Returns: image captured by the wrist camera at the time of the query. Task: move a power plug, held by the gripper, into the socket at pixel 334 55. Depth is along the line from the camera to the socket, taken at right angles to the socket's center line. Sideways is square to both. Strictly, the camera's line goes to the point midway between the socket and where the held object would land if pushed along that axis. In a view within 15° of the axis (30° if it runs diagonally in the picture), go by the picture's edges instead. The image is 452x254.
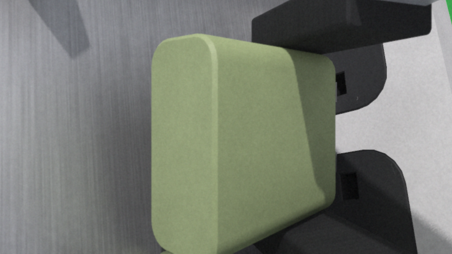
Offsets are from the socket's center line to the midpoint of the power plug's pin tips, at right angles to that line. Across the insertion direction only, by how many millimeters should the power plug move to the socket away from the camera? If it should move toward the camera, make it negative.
+15 mm
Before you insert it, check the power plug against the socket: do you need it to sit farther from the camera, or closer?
Farther
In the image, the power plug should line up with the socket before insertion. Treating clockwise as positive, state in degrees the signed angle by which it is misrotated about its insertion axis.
+15°
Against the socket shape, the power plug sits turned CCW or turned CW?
CW
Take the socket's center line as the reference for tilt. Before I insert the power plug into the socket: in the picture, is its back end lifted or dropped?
Dropped
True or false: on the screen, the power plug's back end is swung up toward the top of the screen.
False
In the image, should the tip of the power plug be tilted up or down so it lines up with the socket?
down
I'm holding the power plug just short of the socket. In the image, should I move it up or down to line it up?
up
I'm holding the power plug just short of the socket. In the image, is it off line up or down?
down
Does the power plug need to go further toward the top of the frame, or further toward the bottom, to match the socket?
Further toward the top
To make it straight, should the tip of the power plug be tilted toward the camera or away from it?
The tip should be tilted 10° toward the camera.
